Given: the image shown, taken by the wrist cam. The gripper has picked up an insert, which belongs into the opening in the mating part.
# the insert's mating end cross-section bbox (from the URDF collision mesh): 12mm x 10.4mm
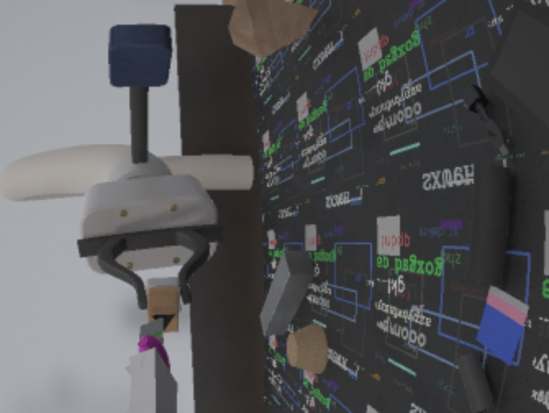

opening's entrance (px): [163, 320]
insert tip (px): [154, 326]
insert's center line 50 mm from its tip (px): [154, 406]
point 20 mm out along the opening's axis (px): [163, 347]
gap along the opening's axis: 8.0 mm
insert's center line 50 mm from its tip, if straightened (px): [152, 410]
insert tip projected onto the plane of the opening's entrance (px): [154, 316]
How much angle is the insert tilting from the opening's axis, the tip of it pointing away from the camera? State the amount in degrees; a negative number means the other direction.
3
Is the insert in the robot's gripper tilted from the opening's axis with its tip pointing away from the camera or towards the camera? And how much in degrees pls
away, 3°
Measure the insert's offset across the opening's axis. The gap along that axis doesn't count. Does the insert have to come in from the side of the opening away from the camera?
No
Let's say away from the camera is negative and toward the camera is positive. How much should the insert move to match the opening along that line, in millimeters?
-2.5 mm
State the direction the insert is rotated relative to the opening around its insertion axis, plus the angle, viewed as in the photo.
counterclockwise, 21°
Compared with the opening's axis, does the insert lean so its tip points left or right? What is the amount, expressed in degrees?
left, 1°
